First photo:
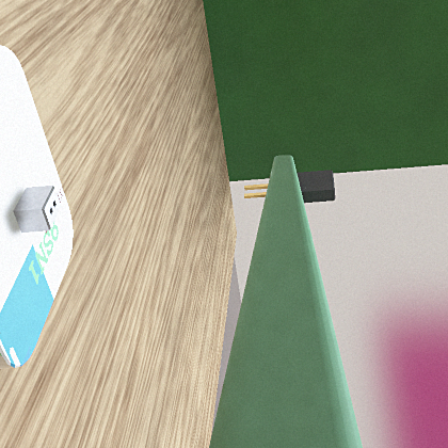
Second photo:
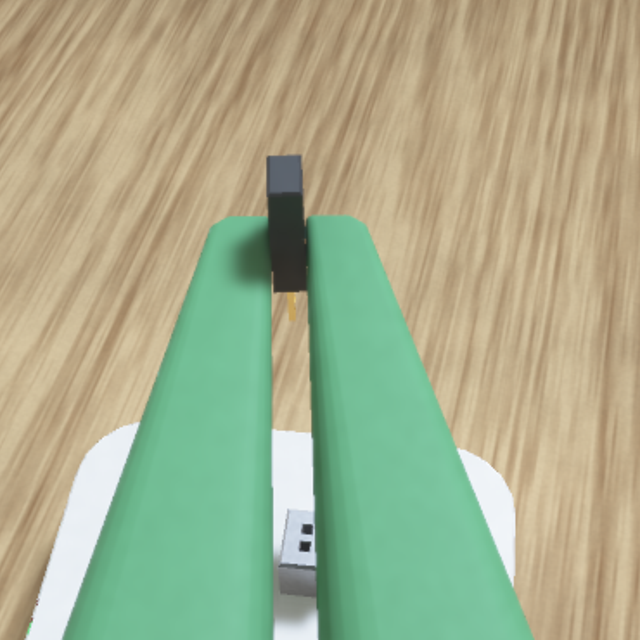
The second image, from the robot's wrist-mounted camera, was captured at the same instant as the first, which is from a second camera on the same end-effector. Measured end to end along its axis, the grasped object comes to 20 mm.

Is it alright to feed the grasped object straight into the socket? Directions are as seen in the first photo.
Not yet. Turn the grasped object 9° clockwise, as seen from its tail end. Then push it straight in.
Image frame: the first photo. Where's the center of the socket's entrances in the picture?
(53, 207)
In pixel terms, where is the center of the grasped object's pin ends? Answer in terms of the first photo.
(244, 192)
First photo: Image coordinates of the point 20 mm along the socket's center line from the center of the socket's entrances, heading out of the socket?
(140, 200)
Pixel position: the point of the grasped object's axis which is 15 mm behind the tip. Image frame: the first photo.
(311, 186)
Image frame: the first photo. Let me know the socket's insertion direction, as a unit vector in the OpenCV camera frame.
[-1.00, 0.08, 0.04]
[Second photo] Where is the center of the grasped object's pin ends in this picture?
(292, 309)
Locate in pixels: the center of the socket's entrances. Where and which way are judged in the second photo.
(306, 537)
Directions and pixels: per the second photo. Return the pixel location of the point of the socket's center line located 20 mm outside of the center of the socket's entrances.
(300, 442)
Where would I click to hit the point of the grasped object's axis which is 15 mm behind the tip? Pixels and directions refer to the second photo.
(286, 209)
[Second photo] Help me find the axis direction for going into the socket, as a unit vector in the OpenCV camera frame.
[0.04, 0.76, 0.64]
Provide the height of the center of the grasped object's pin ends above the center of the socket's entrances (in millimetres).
43 mm
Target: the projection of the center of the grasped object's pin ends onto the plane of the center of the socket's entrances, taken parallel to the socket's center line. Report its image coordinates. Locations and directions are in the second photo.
(305, 537)
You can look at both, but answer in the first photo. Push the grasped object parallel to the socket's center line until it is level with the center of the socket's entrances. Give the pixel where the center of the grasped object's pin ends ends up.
(53, 206)
